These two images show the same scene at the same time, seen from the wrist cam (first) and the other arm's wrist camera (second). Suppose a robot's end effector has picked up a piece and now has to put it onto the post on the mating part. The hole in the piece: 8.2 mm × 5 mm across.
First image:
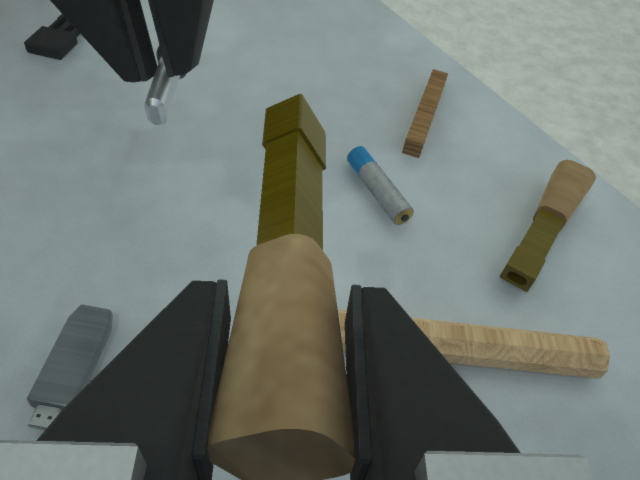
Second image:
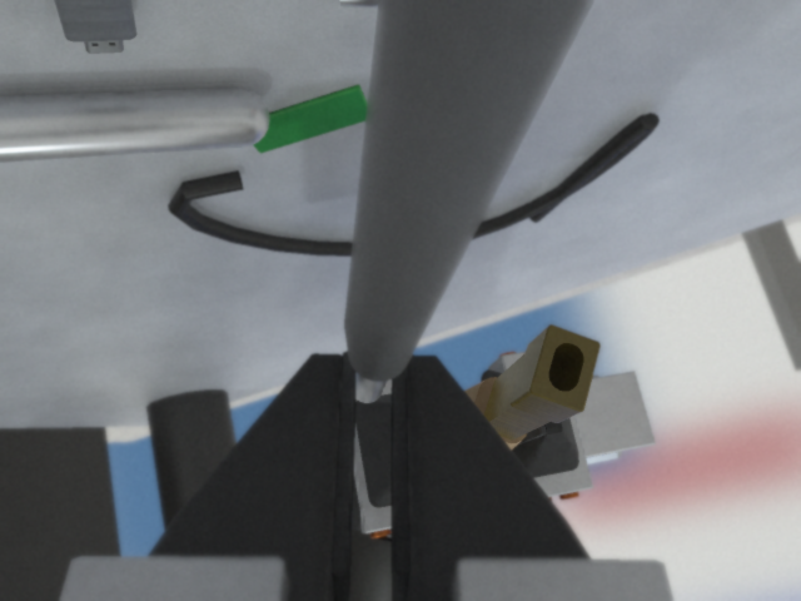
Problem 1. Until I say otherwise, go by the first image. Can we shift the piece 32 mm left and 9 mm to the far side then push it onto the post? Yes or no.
No. Roll the piece 29° clockwise, as seen from its rear end. Then make that move, and guide it straight on.
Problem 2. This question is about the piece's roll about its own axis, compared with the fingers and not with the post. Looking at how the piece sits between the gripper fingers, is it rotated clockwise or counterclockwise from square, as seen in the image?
Counterclockwise
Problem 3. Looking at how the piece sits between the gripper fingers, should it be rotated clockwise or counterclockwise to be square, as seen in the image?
Clockwise
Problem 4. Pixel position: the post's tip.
(154, 115)
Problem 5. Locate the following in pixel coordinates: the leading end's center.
(296, 121)
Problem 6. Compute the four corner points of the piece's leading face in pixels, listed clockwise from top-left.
(264, 108), (301, 91), (326, 133), (291, 147)
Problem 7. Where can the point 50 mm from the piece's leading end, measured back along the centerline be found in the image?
(288, 301)
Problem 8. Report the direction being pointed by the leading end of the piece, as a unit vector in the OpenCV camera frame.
[0.00, -0.75, 0.67]
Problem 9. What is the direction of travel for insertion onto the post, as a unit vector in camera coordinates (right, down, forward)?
[0.00, -0.75, 0.67]
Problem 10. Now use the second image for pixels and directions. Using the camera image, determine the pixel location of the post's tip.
(365, 378)
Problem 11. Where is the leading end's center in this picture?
(566, 366)
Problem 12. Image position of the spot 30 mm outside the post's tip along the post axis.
(355, 411)
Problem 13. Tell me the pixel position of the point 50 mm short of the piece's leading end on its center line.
(494, 416)
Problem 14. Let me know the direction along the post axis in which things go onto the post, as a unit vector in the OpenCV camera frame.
[0.10, -0.31, -0.94]
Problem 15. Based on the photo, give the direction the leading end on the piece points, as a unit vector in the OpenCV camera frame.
[0.10, -0.31, -0.94]
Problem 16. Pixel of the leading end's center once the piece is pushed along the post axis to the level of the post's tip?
(573, 362)
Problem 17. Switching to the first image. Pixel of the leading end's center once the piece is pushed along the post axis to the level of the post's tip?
(296, 112)
